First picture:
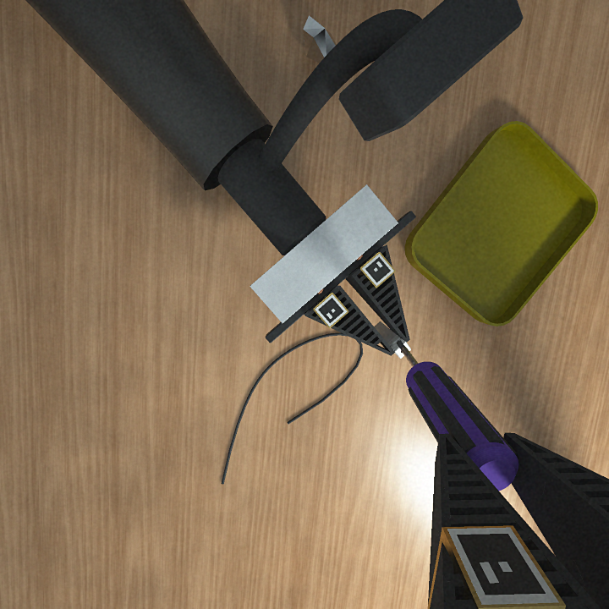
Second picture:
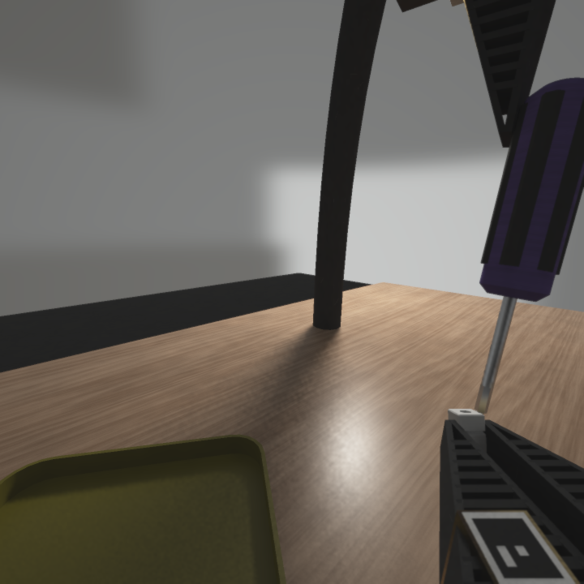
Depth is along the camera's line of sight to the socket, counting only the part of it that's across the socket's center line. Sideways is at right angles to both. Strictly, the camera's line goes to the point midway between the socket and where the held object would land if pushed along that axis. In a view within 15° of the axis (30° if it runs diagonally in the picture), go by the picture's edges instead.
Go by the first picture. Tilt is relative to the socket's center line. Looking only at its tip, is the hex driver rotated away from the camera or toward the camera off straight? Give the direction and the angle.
Away from the camera, 15°
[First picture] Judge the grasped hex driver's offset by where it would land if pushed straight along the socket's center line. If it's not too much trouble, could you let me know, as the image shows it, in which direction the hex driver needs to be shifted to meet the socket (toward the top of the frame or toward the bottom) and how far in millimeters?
Toward the bottom of the frame, 2.2 mm
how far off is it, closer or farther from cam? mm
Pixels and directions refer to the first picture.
closer, 10.6 mm
